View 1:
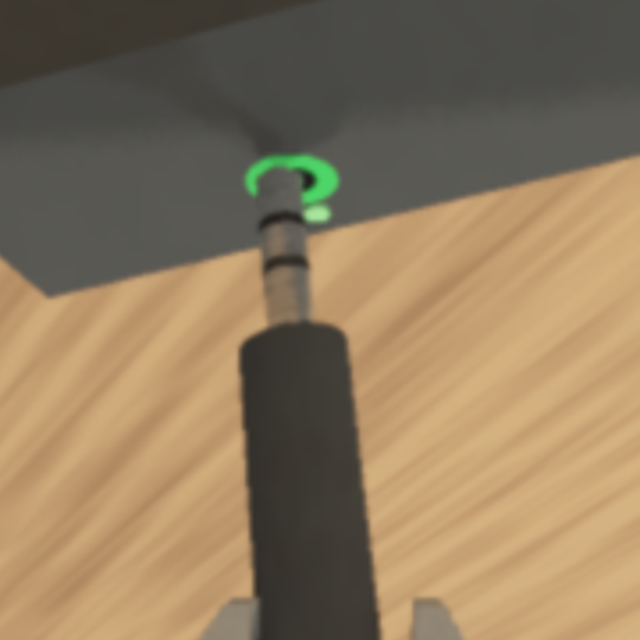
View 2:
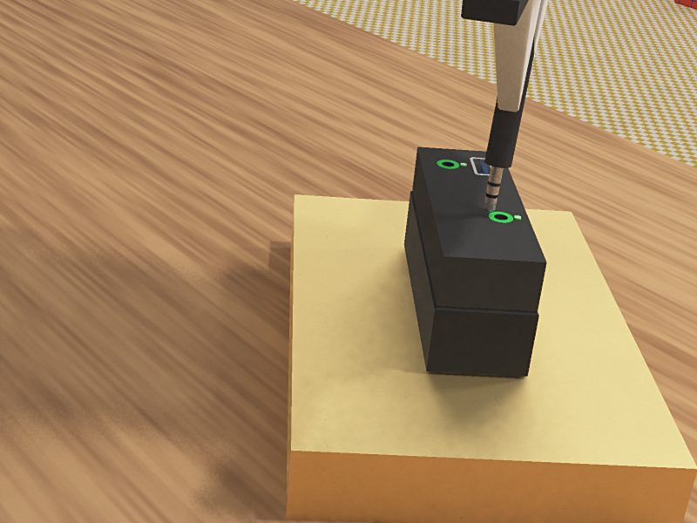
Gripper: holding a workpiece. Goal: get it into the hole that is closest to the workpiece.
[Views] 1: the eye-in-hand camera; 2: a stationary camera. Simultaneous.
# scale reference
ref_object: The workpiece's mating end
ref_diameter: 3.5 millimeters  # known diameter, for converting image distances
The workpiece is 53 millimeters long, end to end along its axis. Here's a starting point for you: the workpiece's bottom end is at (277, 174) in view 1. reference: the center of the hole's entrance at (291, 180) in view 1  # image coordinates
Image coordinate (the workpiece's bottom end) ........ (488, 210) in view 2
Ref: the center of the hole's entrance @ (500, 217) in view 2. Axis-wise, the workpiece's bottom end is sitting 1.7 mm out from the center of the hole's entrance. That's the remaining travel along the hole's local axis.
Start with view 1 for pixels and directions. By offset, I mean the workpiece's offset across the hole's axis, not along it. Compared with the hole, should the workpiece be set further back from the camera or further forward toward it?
Further back

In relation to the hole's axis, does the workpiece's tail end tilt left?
No
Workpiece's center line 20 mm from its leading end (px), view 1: (300, 430)
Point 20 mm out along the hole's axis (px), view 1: (283, 428)
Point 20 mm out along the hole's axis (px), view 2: (511, 152)
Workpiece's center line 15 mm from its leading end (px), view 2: (498, 160)
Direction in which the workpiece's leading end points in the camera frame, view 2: [-0.14, 0.92, 0.37]
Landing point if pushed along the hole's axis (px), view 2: (487, 215)
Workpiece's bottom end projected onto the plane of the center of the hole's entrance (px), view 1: (278, 154)

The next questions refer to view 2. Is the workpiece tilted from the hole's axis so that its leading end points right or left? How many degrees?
2° left

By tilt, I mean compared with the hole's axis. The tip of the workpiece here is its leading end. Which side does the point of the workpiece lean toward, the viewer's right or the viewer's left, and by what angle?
The viewer's left, 2°
